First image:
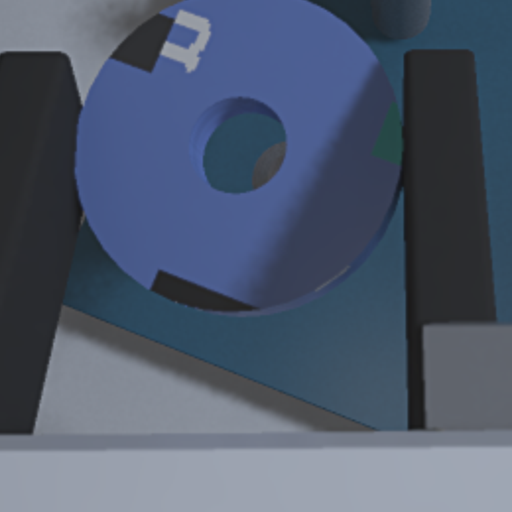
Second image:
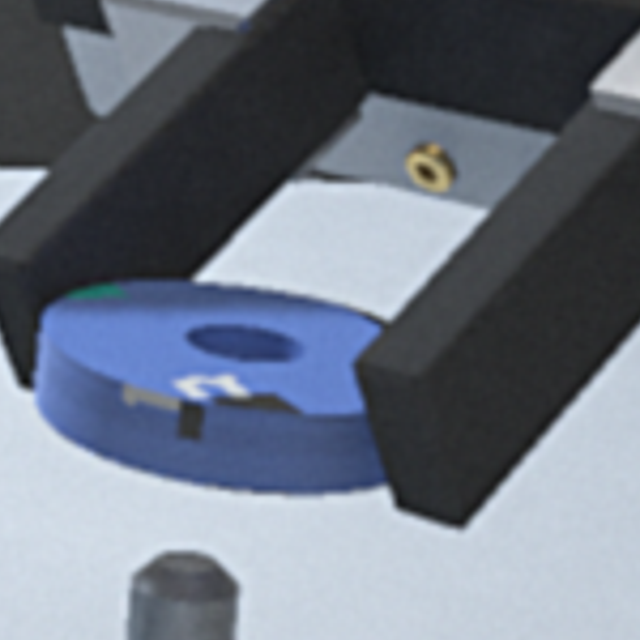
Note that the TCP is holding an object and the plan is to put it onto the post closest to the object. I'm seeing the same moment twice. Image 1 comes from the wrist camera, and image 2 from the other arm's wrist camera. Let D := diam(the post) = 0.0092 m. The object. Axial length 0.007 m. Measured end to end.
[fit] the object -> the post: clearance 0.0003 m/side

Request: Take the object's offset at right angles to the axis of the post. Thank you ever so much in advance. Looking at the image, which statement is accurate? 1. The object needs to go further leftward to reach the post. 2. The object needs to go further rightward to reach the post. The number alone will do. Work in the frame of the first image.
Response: 2

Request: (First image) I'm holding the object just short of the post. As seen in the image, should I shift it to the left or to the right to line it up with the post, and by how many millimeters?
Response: To the right, 3.3 mm

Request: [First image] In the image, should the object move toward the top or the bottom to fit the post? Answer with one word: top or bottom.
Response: top

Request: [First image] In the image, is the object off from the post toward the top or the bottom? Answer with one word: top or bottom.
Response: bottom

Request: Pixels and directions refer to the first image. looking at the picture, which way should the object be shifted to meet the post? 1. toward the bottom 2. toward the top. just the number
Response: 2

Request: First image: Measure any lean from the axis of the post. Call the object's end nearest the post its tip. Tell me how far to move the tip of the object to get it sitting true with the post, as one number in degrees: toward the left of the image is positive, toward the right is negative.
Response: 3°
